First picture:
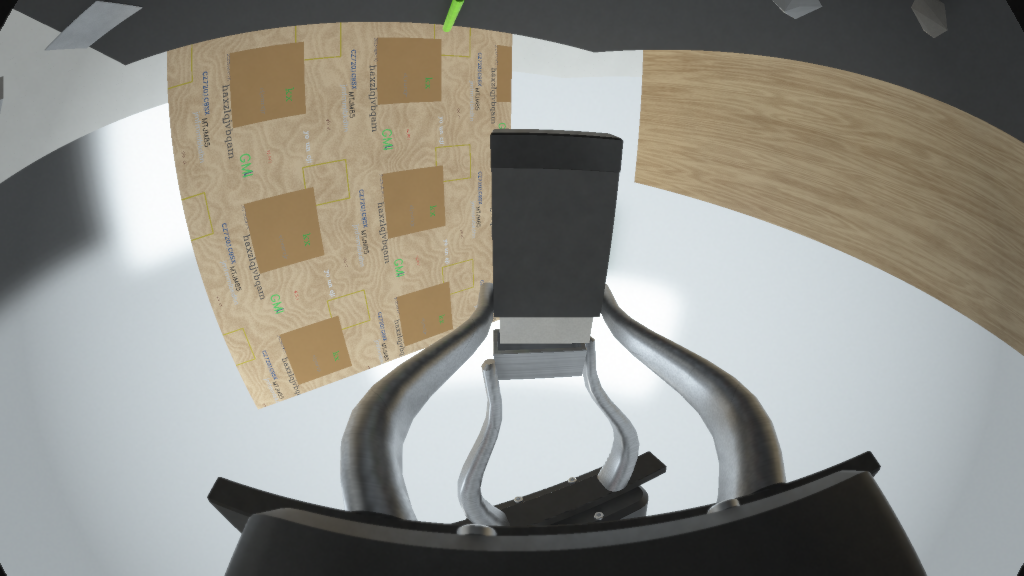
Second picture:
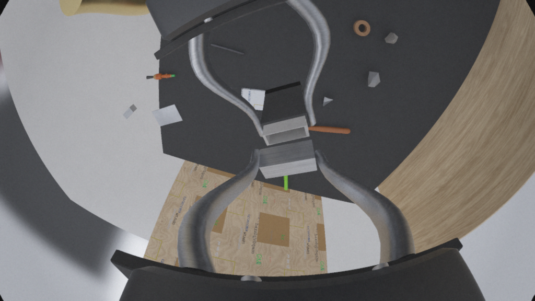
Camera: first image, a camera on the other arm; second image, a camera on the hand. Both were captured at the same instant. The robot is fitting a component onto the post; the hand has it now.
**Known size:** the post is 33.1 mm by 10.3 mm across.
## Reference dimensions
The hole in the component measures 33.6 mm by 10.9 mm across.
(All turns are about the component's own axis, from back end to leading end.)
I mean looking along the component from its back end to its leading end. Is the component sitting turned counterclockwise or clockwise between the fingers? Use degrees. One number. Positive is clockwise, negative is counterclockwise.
-17
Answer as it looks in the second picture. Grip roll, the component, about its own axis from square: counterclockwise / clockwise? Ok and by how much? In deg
counterclockwise, 17°
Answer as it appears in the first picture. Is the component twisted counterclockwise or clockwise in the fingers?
clockwise
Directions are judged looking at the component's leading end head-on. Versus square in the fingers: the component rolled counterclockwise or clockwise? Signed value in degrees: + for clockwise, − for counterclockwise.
17
